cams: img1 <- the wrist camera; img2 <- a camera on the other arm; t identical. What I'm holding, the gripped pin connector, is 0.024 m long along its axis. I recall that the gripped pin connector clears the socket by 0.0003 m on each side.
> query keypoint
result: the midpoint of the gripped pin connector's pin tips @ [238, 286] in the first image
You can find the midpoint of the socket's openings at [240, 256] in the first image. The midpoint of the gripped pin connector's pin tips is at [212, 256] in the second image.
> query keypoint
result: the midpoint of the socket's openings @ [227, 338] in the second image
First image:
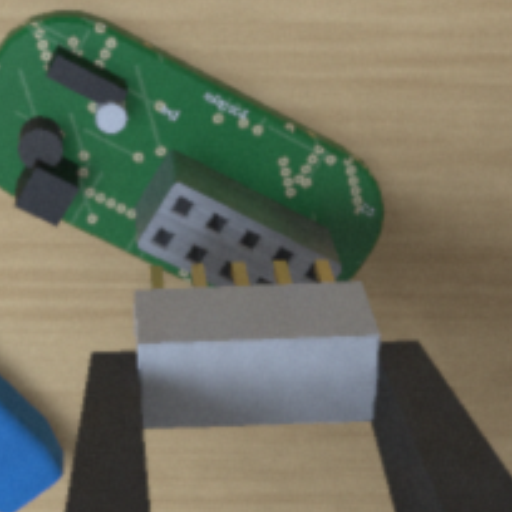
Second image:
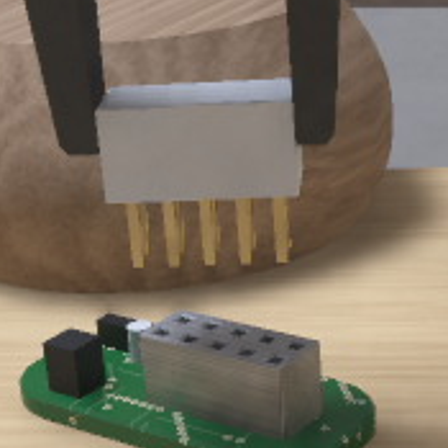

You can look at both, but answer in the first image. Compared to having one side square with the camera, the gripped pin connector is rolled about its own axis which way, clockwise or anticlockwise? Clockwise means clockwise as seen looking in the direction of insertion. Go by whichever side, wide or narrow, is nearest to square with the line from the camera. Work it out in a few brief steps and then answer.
Across its leading end, its midline runs from [150, 289] to [326, 283]
Square to the camera, that would run from [151, 304] to [325, 268]
So it's rolled about 11° clockwise
=> clockwise
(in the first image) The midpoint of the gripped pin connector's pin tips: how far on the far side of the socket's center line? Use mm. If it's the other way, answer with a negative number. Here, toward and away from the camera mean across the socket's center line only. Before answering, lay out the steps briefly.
The first image: leading end at [238, 286], socket at [240, 256]
The second image: leading end at [212, 256], socket at [227, 338]
Let g be the gap along the axis, d the offset away from the first image's camera, and s the offset to the right in the first image
s ≈ -1.0 mm
In the first image it looks 3.5 mm out along the axis: 0.46 g + 0.89 d = 3.5
In the second image it looks 11.7 mm out along the axis: 0.91 g - 0.41 d + 0.03 s = 11.7
Solving: g = 11.9 mm, d = -2.2 mm
=> -2.2
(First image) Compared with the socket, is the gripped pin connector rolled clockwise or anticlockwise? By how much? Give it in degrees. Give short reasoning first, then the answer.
Across its leading end, its midline runs from [150, 289] to [326, 283]
Matched to the socket, that would run from [161, 248] to [312, 323]
So it's rolled about 31° anticlockwise
=> 31° anticlockwise
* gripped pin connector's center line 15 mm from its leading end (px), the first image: [250, 346]
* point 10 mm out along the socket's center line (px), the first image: [247, 292]
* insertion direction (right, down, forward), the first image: [-0.01, -0.52, 0.85]
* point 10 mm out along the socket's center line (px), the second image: [222, 273]
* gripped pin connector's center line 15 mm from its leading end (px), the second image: [203, 154]
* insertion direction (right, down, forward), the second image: [0.07, 0.89, 0.45]
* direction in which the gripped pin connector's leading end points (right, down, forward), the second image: [0.07, 0.89, 0.45]
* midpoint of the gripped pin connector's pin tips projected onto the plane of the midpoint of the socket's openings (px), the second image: [219, 333]
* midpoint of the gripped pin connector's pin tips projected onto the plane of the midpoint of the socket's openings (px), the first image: [229, 244]
